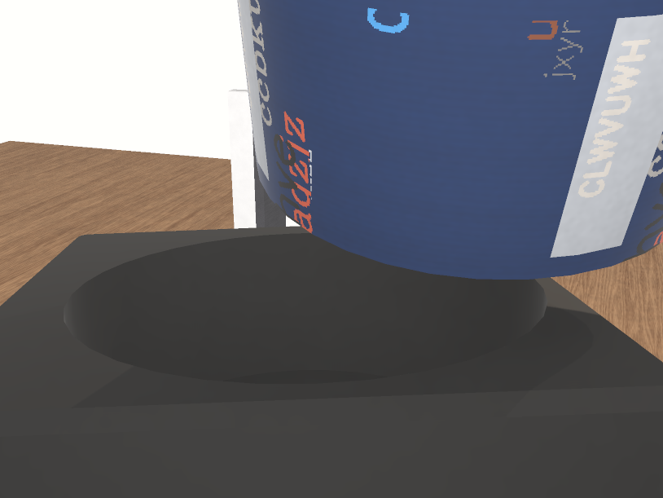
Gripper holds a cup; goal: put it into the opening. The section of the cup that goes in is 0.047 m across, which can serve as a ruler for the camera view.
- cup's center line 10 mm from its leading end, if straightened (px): (467, 61)
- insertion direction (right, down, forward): [0.04, 0.95, 0.30]
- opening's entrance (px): (301, 285)
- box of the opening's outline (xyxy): [65, 232, 546, 383]
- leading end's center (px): (463, 153)
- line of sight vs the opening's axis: 73°
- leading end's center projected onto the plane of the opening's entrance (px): (458, 292)

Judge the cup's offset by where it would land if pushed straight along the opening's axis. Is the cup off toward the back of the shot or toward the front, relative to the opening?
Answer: Toward the front
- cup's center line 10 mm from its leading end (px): (475, 67)

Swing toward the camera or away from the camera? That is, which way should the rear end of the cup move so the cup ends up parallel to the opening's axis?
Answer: away

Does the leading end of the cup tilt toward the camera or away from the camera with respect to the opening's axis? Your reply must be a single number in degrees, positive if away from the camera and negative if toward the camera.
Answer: 20
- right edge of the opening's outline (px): (541, 286)
